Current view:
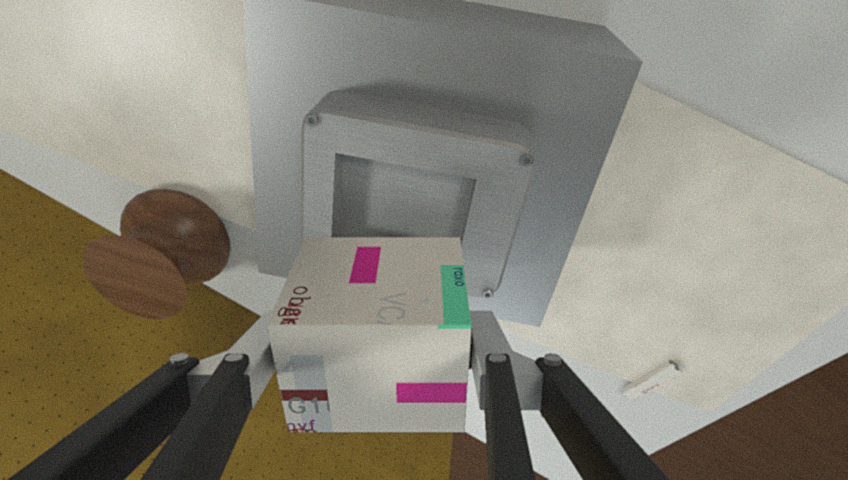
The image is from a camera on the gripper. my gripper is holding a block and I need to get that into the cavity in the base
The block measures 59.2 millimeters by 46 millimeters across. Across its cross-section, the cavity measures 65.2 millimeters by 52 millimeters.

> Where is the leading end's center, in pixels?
(384, 286)

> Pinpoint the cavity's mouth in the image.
(399, 214)

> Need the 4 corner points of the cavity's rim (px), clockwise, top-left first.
(335, 152), (476, 179), (455, 269), (330, 245)

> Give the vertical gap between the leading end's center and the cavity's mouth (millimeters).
48

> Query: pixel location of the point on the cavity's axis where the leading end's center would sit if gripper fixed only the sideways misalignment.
(379, 274)

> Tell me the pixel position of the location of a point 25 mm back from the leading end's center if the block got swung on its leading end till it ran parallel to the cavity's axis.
(371, 329)

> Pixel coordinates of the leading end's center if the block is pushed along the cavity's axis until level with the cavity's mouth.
(403, 225)

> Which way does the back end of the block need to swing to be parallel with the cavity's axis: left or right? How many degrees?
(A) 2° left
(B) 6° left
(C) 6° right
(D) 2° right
B

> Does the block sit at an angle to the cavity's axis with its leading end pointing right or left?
Left

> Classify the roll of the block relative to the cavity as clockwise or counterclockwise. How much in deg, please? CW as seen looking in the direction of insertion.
9° counterclockwise

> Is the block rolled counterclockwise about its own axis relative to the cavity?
Yes

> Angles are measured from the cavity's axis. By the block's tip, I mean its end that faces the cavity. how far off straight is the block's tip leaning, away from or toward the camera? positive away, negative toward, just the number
+6°

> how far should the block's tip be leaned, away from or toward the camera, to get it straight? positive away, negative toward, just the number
-6°

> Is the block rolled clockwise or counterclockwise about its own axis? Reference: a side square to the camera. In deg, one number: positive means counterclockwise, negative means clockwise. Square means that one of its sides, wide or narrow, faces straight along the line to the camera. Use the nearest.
8

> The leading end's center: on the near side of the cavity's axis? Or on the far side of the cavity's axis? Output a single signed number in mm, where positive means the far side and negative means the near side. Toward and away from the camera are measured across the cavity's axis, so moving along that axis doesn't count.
5
